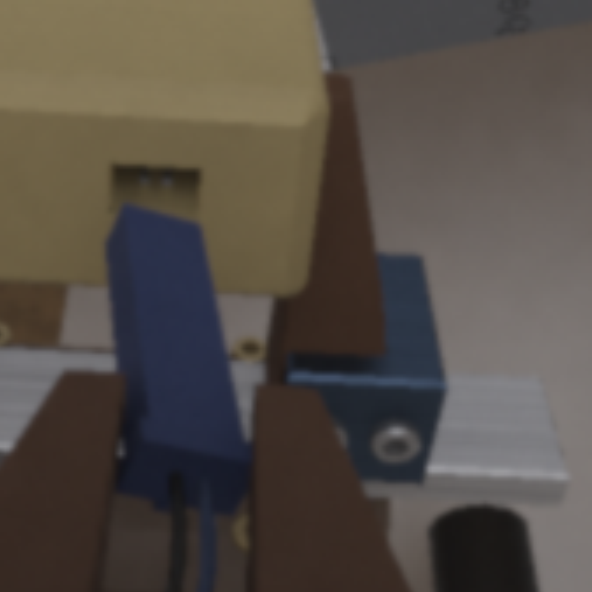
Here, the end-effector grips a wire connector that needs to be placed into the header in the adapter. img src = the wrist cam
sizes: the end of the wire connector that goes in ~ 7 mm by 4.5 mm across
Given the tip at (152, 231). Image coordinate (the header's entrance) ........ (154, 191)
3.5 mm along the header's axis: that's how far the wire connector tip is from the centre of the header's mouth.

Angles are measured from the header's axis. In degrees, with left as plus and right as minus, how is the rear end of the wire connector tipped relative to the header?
-7.6°
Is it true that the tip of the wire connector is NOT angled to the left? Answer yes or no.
no
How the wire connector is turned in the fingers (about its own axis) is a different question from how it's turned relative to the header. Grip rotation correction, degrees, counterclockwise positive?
+19.4°
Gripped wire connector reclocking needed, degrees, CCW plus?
+19.4°
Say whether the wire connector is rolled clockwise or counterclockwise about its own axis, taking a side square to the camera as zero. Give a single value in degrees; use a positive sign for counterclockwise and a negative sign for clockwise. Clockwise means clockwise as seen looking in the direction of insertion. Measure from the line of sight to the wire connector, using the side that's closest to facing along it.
-28.7
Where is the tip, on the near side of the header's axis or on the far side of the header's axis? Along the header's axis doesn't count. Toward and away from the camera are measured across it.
Far side
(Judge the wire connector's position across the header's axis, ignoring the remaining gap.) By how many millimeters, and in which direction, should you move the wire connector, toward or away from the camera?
1.7 mm toward the camera
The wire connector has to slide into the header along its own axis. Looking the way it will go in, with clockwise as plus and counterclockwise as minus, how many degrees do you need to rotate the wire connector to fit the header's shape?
-19.4°
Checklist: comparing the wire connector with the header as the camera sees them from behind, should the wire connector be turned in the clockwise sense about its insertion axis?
No
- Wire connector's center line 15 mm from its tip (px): (170, 351)
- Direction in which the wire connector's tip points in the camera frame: [-0.12, -0.50, 0.86]
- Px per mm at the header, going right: 11.6
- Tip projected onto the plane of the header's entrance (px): (154, 207)
